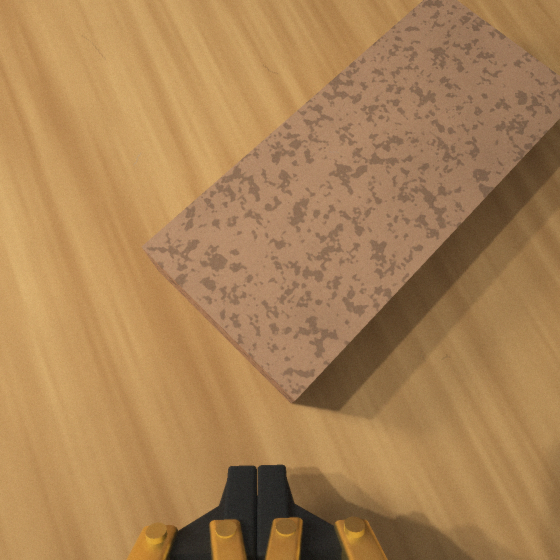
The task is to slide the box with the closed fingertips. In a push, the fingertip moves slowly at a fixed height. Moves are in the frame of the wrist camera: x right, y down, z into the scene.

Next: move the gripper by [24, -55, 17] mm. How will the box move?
It slides along with almost no turn.

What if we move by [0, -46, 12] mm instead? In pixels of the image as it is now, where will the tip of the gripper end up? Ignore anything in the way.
[259, 311]

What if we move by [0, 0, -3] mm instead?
[256, 488]

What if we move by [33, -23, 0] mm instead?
[381, 401]
